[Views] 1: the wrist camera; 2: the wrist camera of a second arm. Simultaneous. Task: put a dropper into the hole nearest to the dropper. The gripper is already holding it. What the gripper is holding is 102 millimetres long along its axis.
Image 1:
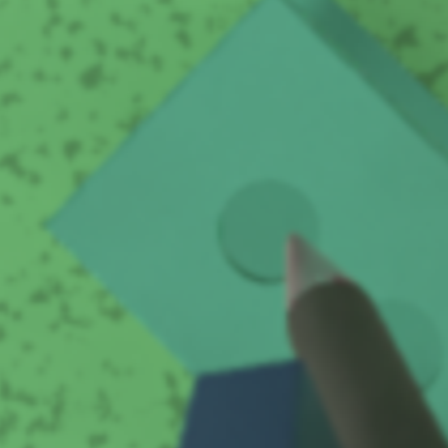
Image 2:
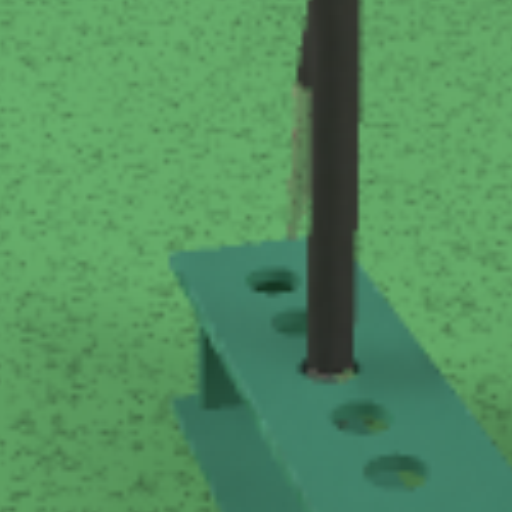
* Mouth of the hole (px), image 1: (269, 231)
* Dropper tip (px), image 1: (295, 240)
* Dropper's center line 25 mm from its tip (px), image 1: (332, 322)
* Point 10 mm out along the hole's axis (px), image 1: (256, 253)
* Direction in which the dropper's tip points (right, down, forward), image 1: [-0.15, 0.01, 0.99]
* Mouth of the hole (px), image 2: (273, 280)
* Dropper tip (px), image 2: (291, 238)
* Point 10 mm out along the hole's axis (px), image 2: (273, 217)
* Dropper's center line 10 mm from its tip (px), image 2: (301, 178)
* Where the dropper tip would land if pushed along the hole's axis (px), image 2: (291, 283)
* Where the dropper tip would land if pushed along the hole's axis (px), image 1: (302, 225)

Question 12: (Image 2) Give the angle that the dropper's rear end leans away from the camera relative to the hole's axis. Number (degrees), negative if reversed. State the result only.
-8

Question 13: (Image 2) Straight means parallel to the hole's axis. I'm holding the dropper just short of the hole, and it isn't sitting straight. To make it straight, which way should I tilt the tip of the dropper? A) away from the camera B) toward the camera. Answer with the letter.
B

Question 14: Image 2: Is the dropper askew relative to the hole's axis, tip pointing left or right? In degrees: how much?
8 deg left

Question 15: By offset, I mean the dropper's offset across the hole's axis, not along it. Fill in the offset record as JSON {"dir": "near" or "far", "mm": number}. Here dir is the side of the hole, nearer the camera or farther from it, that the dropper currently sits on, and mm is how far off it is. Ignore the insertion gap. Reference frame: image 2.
{"dir": "near", "mm": 0.8}

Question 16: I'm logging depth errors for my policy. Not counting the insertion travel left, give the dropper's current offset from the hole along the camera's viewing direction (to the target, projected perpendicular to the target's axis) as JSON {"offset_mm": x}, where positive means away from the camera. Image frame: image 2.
{"offset_mm": -0.8}
